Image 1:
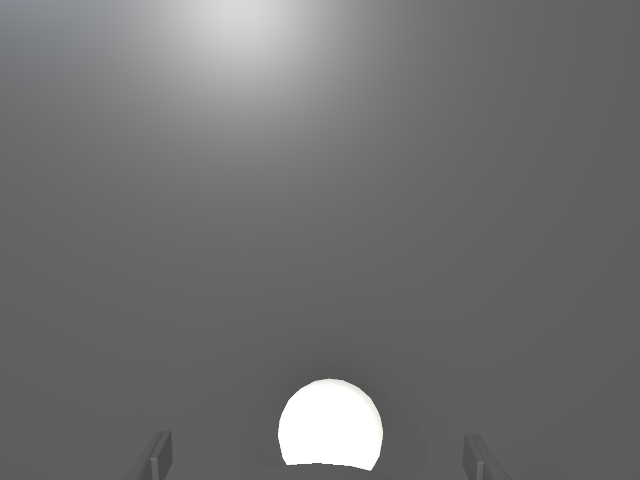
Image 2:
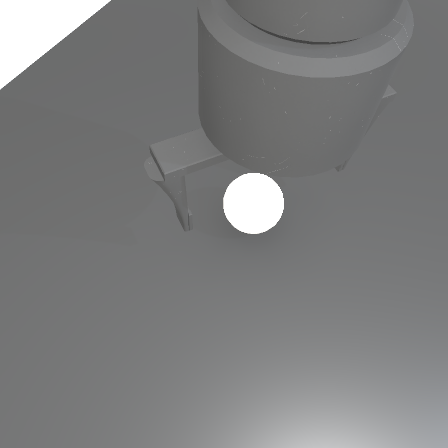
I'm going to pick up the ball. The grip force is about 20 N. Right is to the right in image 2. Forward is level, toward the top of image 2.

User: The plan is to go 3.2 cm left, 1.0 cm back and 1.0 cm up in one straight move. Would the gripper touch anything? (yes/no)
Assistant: no
